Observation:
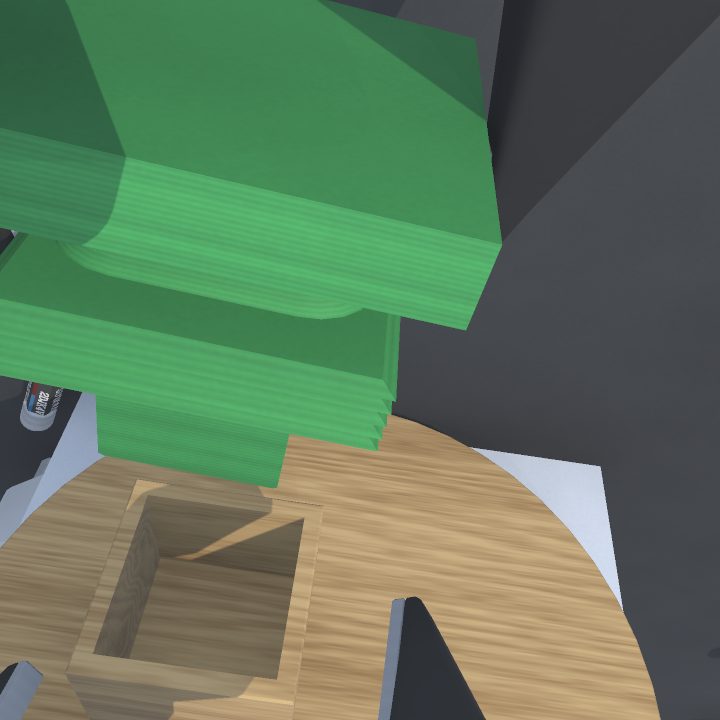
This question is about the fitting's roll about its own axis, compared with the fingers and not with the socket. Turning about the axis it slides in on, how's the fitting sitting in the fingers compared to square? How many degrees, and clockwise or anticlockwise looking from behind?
7 degrees clockwise
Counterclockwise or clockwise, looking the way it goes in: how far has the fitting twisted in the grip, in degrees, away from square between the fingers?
clockwise, 7 degrees
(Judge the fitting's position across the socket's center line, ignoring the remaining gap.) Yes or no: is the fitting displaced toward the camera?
No
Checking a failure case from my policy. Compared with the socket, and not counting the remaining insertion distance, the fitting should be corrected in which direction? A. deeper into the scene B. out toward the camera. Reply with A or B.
B
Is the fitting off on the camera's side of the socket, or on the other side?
the other side
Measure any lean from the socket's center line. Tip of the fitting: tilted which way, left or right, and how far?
7° to the left
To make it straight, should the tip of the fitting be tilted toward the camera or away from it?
The tip should be tilted 3° away from the camera.
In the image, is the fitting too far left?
No
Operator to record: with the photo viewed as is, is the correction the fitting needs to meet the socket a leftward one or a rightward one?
Leftward
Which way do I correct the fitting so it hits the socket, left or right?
left
